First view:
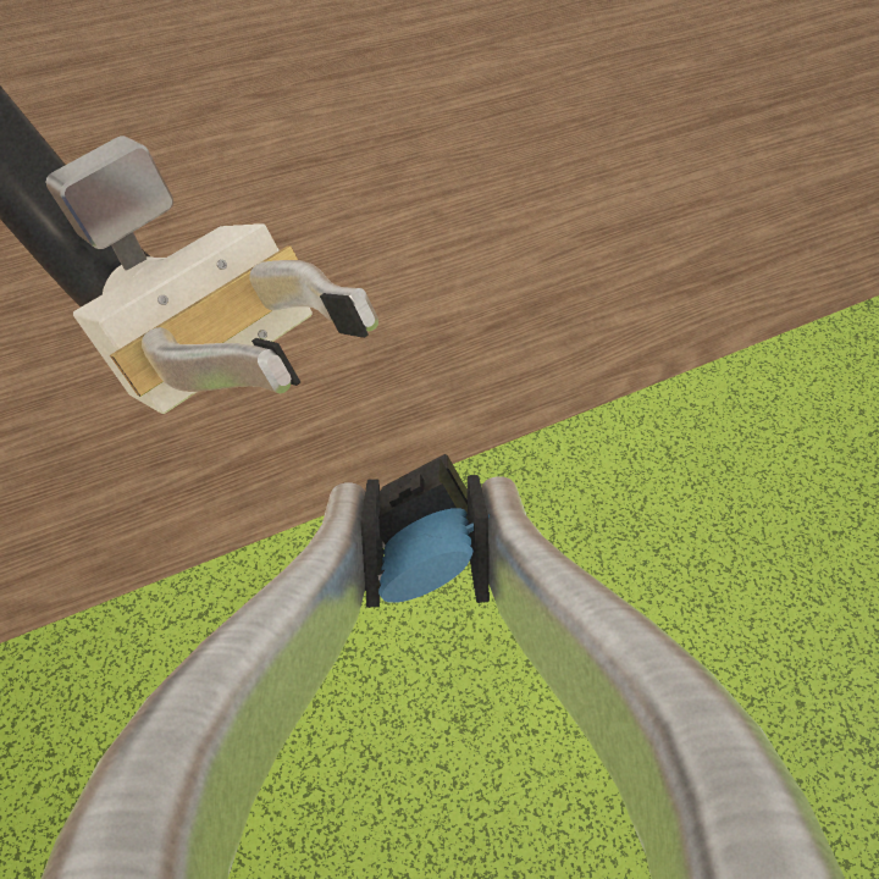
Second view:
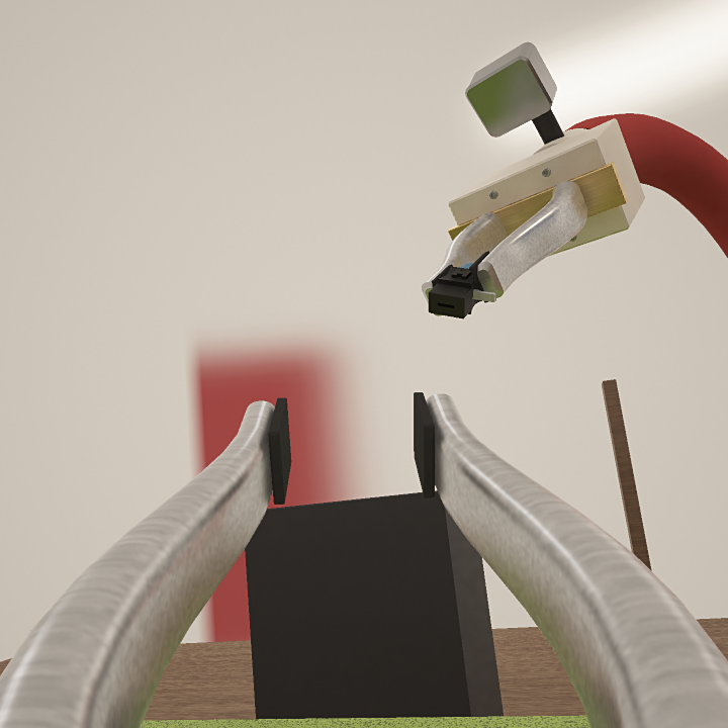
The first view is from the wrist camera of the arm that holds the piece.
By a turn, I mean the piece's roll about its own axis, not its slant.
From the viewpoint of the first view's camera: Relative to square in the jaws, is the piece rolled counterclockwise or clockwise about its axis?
Counterclockwise

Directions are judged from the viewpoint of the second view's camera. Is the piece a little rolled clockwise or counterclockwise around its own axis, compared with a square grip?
Clockwise
